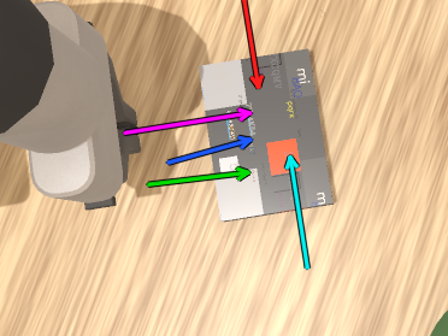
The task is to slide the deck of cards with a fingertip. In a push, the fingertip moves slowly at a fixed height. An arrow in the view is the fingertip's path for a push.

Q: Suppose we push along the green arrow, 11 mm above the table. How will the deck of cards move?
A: It slides, and turns counterclockwise by about 10° (seen from above).

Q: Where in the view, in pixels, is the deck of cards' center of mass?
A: [266, 135]

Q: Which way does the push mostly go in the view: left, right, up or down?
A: right
